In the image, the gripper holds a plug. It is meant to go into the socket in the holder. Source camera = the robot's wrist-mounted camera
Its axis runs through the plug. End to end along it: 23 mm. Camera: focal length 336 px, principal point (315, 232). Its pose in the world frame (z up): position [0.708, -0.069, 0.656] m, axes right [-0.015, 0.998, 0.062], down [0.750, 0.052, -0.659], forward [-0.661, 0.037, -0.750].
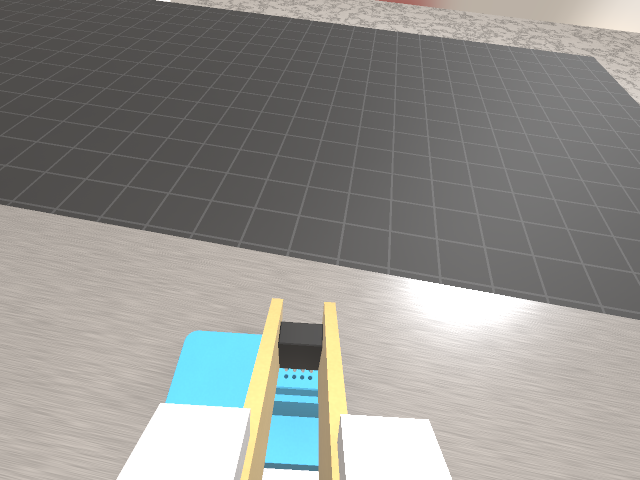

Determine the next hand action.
It's lined up and straight, so push it straight in.

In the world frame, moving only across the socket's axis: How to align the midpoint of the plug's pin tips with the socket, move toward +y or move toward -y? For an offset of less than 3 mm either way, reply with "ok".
ok

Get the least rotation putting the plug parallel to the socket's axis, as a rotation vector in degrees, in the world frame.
[0, 0, 0]

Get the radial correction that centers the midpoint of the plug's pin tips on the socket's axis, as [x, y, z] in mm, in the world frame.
[0.0, -0.1, 0.0]

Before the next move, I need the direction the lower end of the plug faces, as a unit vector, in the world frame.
[0.00, 0.00, -1.00]
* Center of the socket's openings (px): (298, 373)
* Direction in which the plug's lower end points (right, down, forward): [-0.06, 0.66, 0.75]
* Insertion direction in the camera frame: [-0.06, 0.66, 0.75]
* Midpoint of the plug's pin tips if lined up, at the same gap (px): (298, 366)
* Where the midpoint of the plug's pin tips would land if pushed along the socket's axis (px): (298, 372)
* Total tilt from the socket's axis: 0°
